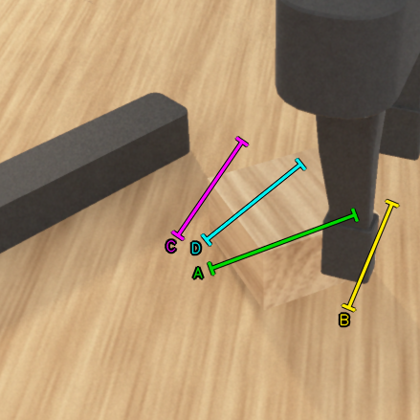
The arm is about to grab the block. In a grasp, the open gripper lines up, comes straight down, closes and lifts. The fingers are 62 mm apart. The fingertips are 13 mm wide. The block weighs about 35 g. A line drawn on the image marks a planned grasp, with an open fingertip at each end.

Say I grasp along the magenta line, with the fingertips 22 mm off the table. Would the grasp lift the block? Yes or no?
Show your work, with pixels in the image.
Open fingertips: (177, 235) and (242, 141)
Way in: clear.
The fingers overlap it by 5 mm from their tips.
They meet a corner or a slope.
That's too steep for friction to hold.
Answer: No
